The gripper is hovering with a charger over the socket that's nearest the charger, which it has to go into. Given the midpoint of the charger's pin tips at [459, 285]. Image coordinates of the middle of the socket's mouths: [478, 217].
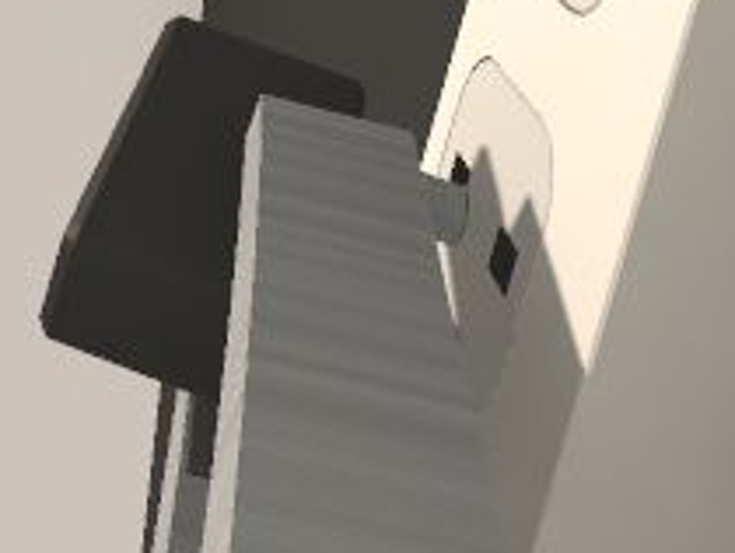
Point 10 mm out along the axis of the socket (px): [399, 197]
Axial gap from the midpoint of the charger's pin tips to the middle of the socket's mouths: 2.5 mm
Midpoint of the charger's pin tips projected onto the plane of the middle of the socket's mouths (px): [480, 290]
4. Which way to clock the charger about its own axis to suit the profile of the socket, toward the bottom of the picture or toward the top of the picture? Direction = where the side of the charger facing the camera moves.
Up
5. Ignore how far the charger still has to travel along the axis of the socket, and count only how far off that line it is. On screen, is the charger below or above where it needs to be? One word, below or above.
below
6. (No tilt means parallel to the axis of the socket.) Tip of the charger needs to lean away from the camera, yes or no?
Yes
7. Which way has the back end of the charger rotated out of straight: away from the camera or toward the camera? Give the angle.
Away from the camera, 7°
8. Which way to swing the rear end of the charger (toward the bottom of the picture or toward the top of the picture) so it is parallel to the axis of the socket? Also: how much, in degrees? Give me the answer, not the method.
Down, 6°
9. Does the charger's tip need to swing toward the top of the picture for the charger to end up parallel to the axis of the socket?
Yes
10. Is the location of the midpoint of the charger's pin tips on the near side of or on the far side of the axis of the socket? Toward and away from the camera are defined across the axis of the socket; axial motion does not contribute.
Near side
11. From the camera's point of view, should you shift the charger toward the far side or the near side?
The far side
